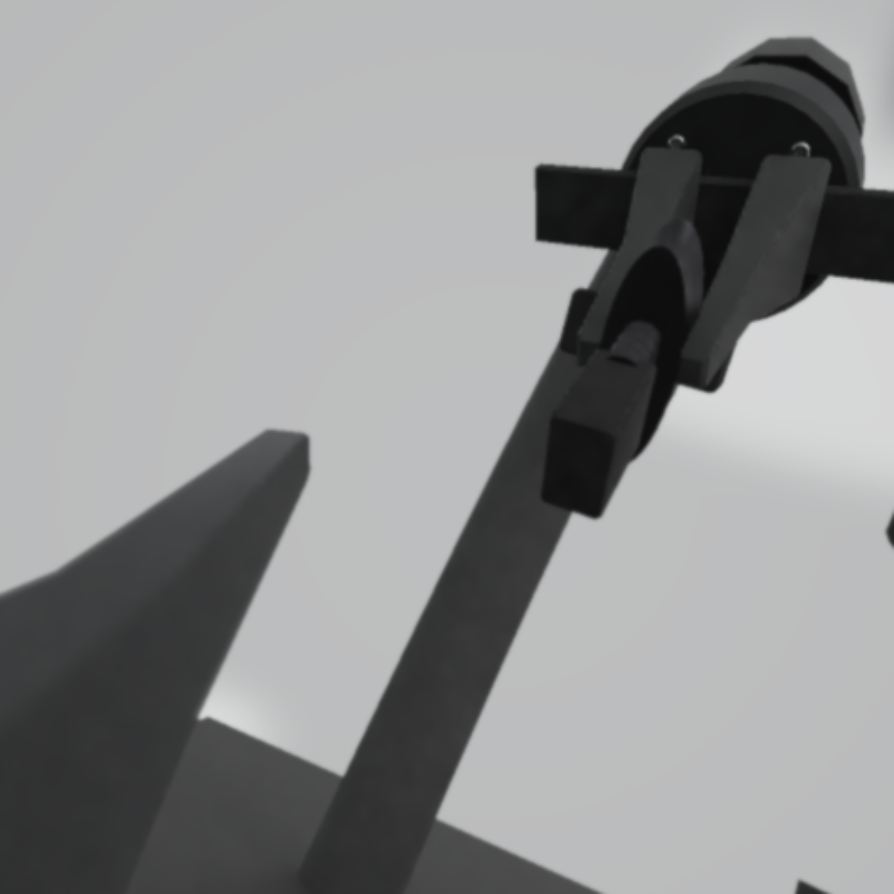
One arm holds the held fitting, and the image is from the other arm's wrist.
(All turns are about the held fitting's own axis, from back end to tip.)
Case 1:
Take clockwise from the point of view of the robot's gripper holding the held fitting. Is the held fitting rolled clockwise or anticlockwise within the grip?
anticlockwise

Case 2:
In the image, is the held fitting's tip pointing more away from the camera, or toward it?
toward

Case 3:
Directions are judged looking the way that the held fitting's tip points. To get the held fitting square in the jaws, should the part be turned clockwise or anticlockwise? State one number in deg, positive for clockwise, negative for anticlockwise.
6
